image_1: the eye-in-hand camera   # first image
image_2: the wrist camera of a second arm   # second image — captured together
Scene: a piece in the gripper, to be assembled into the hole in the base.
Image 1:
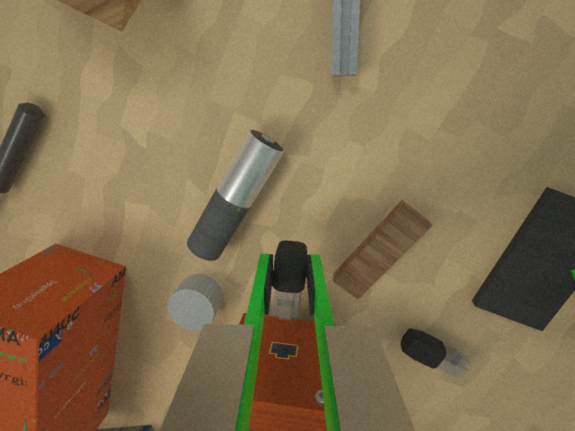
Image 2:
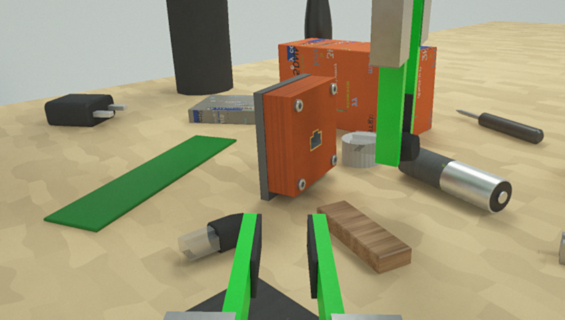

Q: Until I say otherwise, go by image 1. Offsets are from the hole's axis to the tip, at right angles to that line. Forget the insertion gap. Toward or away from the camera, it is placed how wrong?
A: Too much toward the camera
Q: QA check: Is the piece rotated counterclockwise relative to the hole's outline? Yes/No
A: Yes
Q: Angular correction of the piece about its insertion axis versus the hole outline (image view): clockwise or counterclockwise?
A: clockwise
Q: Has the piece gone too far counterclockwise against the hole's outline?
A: Yes
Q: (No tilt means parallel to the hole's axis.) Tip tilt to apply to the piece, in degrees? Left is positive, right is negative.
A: -2.7°
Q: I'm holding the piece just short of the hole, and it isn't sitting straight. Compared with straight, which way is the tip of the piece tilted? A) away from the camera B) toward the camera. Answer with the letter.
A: A
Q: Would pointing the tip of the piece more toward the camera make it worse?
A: No
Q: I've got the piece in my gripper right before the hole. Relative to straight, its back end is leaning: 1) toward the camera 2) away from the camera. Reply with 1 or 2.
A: 1
